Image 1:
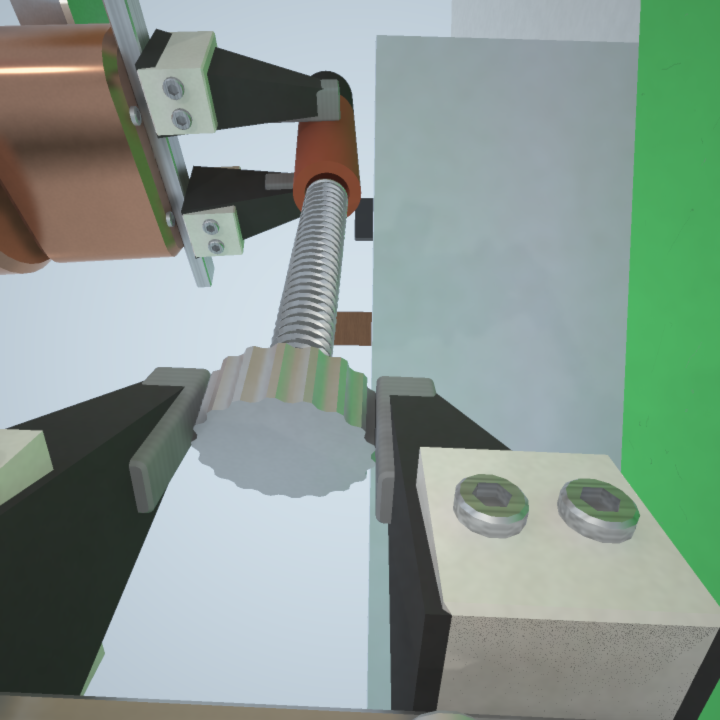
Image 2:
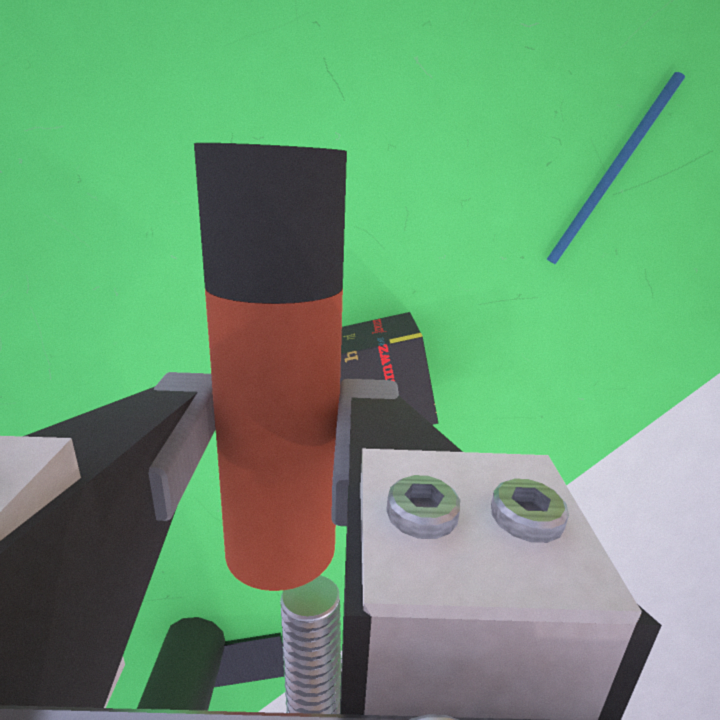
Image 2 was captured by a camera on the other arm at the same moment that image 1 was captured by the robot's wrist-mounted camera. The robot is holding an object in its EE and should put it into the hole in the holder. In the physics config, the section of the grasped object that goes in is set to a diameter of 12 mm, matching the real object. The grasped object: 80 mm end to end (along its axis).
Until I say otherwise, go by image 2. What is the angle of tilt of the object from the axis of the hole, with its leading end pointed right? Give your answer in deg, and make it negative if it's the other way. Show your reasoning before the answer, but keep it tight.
Leading end at (310, 594)
20 mm back along its center line: (313, 672)
If it were straight, that would be at (309, 665)
The difference has a component of 3.0 px right
At about 4.82 px/mm, that's 3.0 / 4.82 = 0.6 mm
Its tail end leans asin(0.6 / 20) = 2° that way, so its leading end points left
Answer: -2
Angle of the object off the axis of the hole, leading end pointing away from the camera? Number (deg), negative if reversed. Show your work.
Leading end at (310, 594)
20 mm back along its center line: (313, 672)
If it were straight, that would be at (309, 665)
The difference has a component of 8.0 px toward the camera
At about 4.63 px/mm, that's 8.0 / 4.63 = 1.7 mm
Its tail end leans asin(1.7 / 20) = 5° that way, so its leading end points away from the camera
Answer: 5
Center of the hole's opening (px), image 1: (327, 193)
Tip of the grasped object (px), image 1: (326, 198)
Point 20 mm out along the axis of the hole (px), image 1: (327, 233)
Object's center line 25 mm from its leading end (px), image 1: (317, 252)
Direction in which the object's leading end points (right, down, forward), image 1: [0.04, -0.73, 0.69]
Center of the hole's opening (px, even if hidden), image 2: (281, 546)
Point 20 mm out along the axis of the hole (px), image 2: (282, 624)
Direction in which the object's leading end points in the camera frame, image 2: [0.00, -0.96, -0.29]
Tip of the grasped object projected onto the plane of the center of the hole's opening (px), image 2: (310, 547)
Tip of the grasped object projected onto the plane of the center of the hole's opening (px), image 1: (326, 176)
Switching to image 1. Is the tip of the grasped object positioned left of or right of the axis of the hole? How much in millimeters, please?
0.1 mm left
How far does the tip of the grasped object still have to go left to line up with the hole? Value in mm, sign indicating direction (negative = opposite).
-0.1
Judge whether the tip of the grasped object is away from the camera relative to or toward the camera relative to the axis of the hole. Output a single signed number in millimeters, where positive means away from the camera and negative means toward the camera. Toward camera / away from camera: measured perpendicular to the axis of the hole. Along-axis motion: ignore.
-5.5
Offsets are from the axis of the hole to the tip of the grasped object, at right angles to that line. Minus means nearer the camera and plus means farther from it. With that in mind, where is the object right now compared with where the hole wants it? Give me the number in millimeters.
-5.5 mm
